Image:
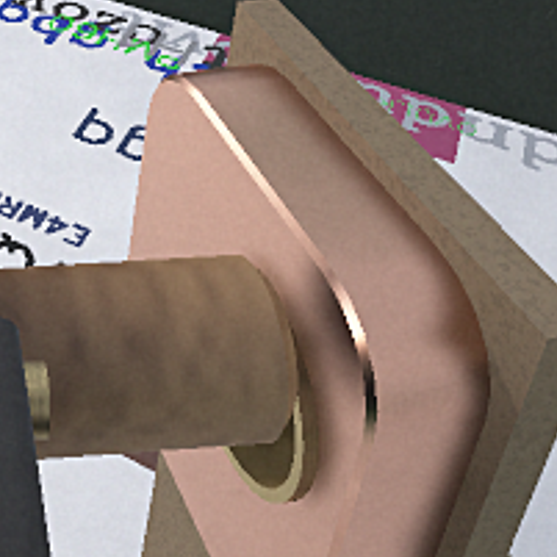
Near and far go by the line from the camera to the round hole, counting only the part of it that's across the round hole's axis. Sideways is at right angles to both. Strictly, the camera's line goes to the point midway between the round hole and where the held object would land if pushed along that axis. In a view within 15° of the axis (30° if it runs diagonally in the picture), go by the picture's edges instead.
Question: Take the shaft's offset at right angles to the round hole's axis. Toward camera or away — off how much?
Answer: 15.7 mm toward the camera.

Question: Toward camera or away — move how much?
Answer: 15.7 mm away from the camera.

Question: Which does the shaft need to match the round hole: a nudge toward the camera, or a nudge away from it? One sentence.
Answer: It needs a nudge away from the camera.

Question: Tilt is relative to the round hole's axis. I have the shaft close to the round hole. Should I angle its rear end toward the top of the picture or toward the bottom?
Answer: Bottom

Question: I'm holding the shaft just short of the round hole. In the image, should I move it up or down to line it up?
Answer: down

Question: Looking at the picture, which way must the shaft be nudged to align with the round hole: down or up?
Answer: Down

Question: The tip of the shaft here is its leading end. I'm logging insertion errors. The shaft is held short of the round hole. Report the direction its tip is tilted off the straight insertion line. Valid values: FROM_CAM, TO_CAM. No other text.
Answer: TO_CAM

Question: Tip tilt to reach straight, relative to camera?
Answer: 4° away from the camera.

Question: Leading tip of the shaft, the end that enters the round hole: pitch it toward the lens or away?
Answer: Away
